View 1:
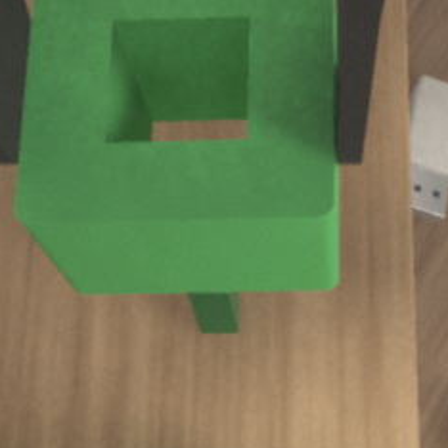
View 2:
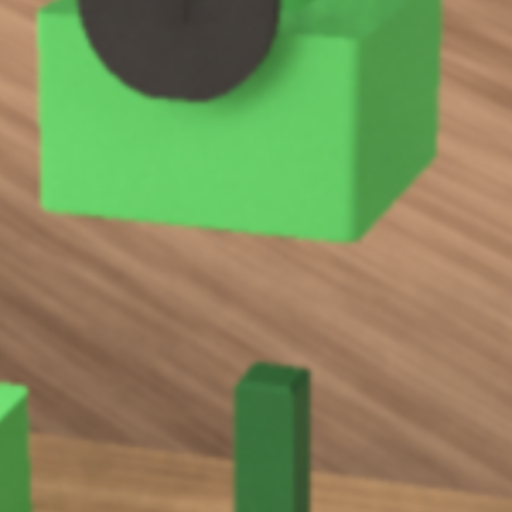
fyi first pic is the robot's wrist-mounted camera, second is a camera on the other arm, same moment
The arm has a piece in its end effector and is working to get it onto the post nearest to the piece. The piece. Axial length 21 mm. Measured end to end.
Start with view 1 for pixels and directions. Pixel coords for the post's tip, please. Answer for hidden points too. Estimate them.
[198, 239]

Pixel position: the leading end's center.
[208, 172]

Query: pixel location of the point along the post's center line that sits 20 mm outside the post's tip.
[180, 176]

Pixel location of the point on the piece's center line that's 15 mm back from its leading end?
[187, 107]

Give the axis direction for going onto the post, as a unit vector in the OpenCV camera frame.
[0.00, 0.26, 0.97]

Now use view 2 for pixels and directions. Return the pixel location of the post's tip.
[272, 373]

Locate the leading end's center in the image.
[246, 182]

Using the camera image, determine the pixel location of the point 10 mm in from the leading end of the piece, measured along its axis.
[246, 90]

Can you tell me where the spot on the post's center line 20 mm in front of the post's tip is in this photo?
[273, 204]

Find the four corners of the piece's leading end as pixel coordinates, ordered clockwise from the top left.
[36, 211], [149, 127], [440, 155], [357, 245]

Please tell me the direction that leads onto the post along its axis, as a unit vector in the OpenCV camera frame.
[0.00, 0.91, 0.41]

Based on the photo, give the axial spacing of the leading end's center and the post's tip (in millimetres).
23.8 mm

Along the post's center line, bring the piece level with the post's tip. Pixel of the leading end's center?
[246, 387]

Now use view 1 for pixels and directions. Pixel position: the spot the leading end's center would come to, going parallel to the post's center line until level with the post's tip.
[226, 249]

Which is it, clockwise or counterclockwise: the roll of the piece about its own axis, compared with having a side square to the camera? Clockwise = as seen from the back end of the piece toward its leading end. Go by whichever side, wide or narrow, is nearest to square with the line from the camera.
clockwise

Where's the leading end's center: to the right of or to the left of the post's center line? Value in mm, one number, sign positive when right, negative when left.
+3.8

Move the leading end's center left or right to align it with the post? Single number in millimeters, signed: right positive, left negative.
-3.8

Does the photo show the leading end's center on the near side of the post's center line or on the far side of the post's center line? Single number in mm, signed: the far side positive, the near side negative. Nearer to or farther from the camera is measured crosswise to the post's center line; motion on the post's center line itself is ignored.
-2.7

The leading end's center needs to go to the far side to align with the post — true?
yes

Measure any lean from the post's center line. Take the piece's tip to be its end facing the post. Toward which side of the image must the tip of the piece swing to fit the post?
Left

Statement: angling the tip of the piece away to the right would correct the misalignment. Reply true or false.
false
